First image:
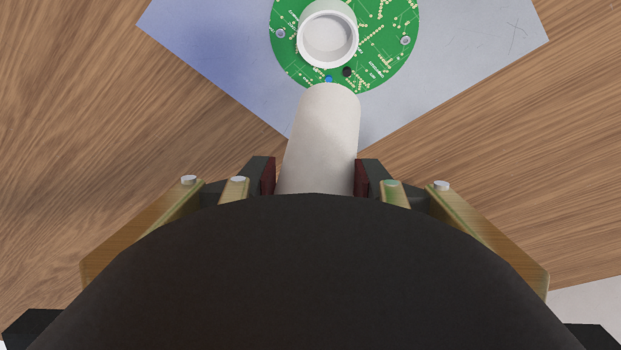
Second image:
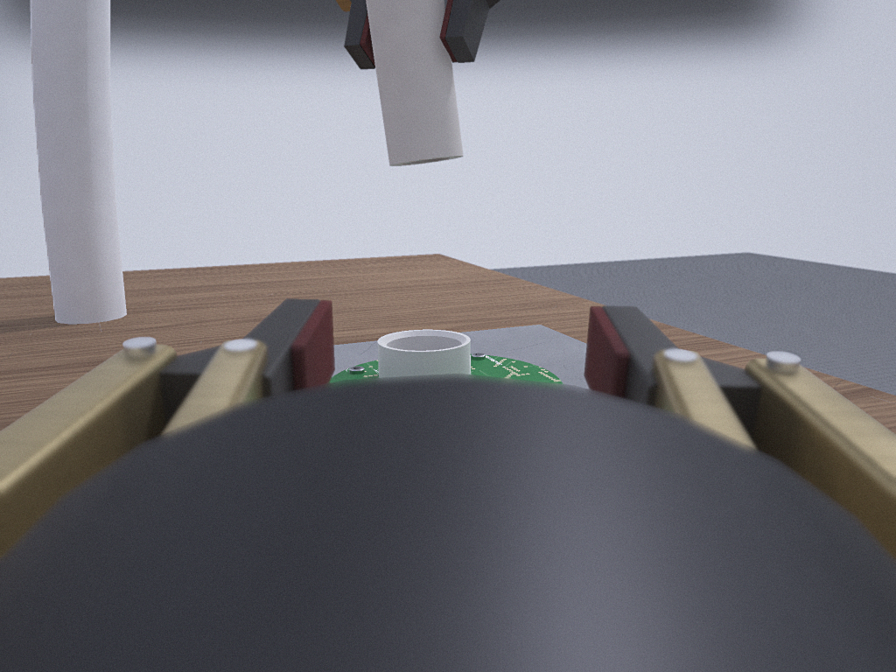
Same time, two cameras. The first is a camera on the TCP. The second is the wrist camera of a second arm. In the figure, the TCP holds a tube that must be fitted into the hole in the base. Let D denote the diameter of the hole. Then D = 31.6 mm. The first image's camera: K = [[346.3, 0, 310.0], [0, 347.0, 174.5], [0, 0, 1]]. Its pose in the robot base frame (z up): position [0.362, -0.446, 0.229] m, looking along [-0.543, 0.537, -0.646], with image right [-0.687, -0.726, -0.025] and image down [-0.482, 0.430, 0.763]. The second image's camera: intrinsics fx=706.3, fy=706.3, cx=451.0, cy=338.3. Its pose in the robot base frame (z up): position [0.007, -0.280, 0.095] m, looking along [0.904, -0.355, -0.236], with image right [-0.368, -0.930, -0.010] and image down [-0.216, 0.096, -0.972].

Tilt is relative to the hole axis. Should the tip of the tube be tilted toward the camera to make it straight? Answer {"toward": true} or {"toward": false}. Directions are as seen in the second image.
{"toward": false}

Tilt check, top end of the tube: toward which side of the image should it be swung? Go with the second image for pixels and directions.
Right

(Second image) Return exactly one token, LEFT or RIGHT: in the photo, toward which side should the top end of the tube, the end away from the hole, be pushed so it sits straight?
RIGHT

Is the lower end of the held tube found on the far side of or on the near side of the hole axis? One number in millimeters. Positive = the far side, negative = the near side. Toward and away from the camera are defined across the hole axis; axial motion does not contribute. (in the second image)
+4.7

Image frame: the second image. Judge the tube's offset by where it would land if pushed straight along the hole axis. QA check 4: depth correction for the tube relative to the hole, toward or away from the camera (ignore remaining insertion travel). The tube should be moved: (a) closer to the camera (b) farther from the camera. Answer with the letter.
a
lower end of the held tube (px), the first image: (329, 109)
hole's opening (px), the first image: (327, 41)
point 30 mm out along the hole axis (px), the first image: (328, 68)
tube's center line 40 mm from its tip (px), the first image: (317, 172)
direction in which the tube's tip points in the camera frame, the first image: [0.15, -0.76, 0.64]
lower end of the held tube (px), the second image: (426, 161)
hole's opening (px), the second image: (424, 339)
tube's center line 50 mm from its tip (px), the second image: (408, 28)
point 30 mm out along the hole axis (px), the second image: (422, 268)
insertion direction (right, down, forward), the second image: [0.01, 0.97, 0.24]
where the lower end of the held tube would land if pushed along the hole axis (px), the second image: (429, 337)
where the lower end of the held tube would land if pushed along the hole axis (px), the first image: (328, 33)
